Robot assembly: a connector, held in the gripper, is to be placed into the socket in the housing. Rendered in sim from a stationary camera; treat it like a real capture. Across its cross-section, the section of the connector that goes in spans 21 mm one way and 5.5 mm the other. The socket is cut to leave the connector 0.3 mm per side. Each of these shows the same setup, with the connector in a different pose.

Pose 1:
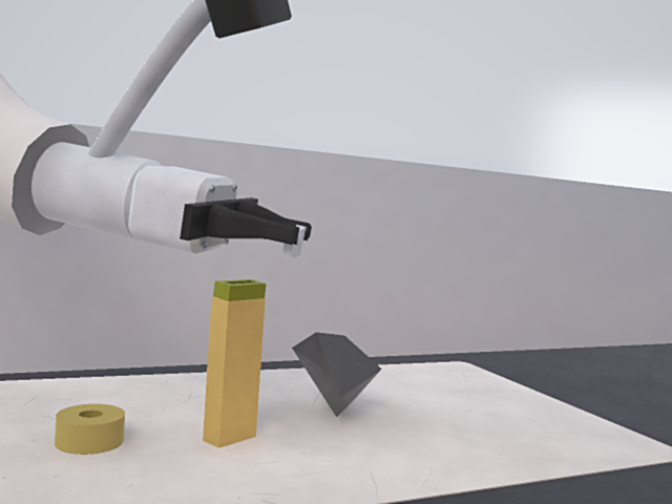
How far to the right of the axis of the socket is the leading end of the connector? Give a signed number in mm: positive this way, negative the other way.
28.1
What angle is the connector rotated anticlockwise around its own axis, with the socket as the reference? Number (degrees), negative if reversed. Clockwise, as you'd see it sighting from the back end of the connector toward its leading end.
26
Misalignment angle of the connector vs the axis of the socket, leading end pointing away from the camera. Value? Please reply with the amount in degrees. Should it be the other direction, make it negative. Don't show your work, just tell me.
2
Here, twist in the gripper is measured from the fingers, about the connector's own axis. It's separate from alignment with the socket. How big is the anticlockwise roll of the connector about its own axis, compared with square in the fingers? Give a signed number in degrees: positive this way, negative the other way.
0
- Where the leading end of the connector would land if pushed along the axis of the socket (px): (287, 286)

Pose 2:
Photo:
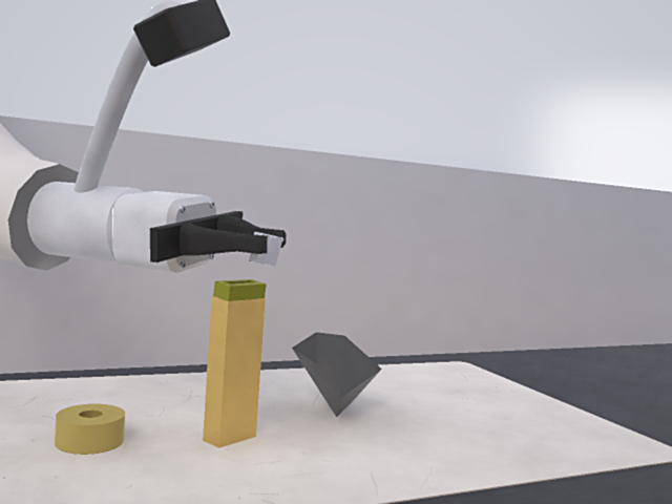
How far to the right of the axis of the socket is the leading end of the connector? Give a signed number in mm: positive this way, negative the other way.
11.5
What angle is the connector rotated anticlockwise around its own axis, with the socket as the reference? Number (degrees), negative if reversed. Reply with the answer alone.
7
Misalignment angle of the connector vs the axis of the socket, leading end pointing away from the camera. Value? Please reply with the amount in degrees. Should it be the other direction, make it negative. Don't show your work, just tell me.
-4
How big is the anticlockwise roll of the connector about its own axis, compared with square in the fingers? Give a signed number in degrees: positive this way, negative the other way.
-13
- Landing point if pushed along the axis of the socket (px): (260, 281)

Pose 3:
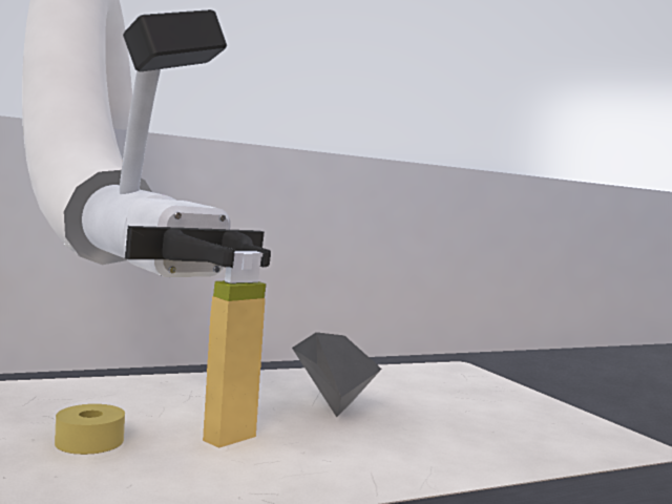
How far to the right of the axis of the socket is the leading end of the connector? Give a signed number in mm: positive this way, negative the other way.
0.3
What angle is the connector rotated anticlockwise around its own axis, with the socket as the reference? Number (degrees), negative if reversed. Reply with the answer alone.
-5
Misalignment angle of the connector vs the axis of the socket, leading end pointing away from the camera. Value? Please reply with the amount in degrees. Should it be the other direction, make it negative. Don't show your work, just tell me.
0
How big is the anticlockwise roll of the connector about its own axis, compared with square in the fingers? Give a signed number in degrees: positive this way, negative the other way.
0
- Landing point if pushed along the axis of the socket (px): (241, 282)

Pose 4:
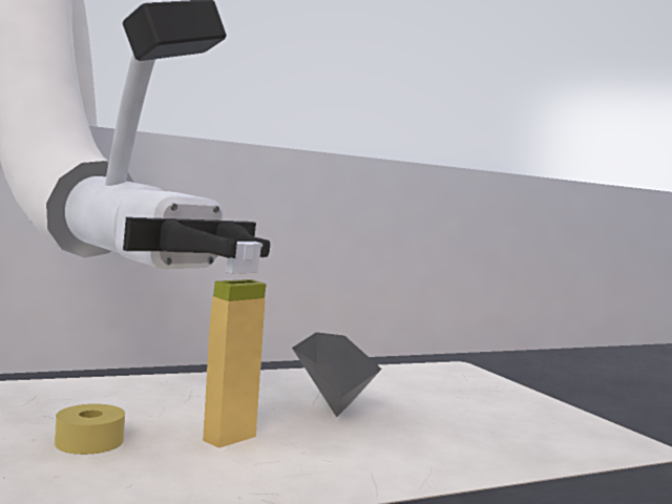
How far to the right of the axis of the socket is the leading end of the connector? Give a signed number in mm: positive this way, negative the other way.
0.0
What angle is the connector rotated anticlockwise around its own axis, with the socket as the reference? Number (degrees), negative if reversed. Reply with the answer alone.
0
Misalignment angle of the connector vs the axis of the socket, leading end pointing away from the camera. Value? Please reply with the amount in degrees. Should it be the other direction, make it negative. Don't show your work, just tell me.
0
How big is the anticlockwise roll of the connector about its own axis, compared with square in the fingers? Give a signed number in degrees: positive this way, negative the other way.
0
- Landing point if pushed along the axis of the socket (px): (241, 282)

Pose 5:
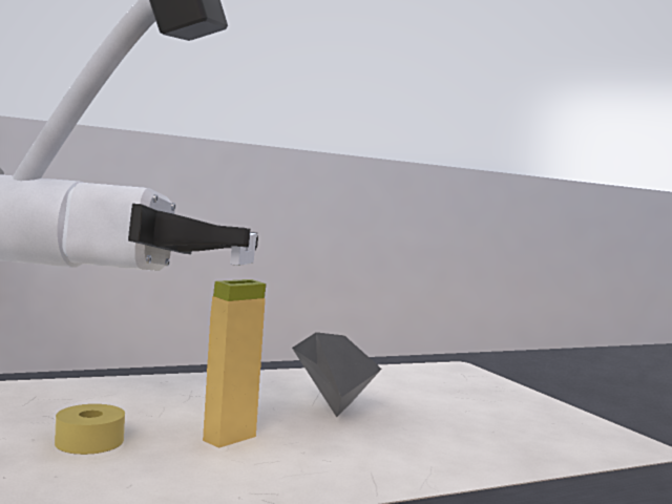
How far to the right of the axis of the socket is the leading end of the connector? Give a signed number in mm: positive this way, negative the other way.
-0.7
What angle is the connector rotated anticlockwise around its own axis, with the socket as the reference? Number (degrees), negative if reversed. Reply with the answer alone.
23
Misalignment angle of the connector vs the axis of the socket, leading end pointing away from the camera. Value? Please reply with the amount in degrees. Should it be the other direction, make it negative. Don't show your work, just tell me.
-2
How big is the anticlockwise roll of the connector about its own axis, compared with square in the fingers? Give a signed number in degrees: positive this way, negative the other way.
-13
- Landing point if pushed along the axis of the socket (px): (239, 283)

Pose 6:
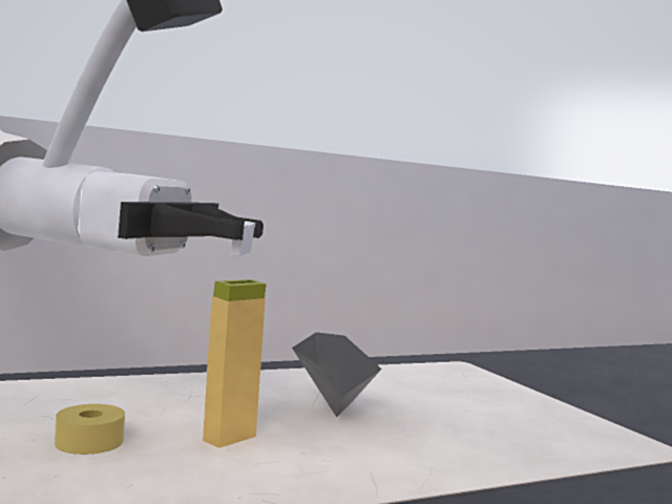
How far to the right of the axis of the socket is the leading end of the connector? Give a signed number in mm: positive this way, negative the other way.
-2.1
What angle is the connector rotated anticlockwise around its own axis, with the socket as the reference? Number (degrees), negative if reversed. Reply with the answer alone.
29
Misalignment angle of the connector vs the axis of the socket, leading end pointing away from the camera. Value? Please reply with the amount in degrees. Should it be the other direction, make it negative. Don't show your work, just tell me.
2
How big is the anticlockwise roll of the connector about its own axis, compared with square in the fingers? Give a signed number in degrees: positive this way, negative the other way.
8
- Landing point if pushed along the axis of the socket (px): (237, 282)
